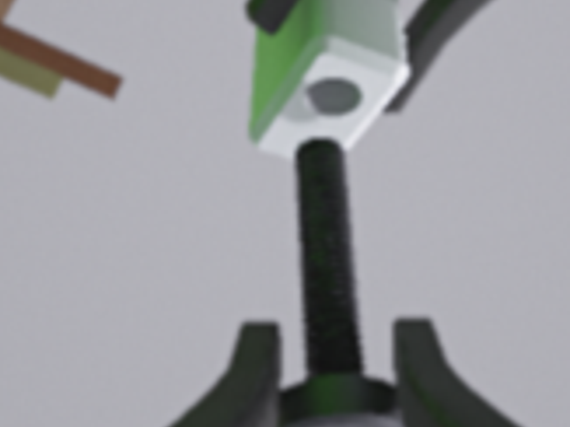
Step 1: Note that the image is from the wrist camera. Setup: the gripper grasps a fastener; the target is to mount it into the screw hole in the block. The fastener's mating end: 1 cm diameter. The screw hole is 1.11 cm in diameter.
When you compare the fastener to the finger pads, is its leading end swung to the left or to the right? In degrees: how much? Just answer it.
3° left

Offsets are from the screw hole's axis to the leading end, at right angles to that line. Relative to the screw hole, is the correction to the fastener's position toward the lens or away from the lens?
Toward the lens
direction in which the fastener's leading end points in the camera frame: [-0.06, -0.80, 0.59]
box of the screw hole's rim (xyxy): [303, 76, 363, 117]

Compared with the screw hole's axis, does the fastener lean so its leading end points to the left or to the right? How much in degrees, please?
3° left

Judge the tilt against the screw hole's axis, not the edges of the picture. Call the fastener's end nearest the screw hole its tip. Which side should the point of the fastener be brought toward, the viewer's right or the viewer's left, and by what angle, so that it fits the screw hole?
The viewer's right, 3°
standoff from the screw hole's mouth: 6.1 mm
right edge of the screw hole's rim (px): [363, 97]

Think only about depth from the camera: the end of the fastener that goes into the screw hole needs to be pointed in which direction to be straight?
Away from the camera
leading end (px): [319, 150]
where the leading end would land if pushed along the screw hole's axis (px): [319, 126]
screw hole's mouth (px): [333, 97]
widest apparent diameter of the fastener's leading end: 50 px
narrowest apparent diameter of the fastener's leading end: 30 px
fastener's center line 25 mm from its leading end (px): [327, 268]
